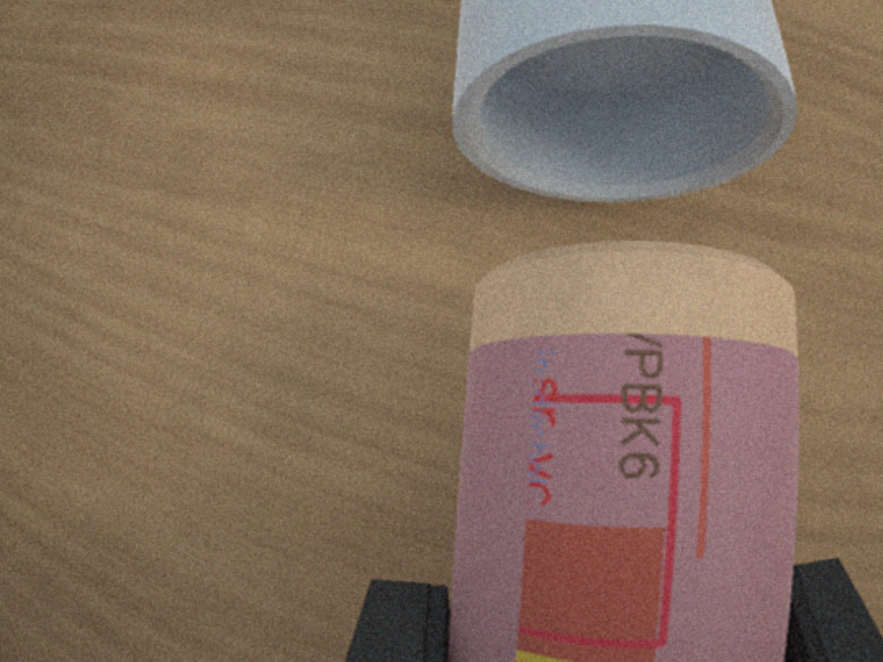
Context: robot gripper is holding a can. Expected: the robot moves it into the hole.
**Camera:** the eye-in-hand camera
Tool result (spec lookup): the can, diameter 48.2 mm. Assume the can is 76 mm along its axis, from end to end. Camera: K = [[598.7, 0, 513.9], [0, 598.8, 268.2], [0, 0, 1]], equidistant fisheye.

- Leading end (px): (634,291)
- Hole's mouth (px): (626,135)
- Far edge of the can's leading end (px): (635,322)
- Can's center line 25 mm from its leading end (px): (629,458)
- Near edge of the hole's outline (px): (618,45)
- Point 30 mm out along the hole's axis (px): (635,311)
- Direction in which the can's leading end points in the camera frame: [0.07, -0.95, 0.29]
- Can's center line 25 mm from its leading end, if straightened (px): (638,458)
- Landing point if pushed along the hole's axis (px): (625,135)
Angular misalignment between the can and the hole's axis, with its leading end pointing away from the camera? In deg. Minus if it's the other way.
1
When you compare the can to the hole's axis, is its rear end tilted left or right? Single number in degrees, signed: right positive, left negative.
-3
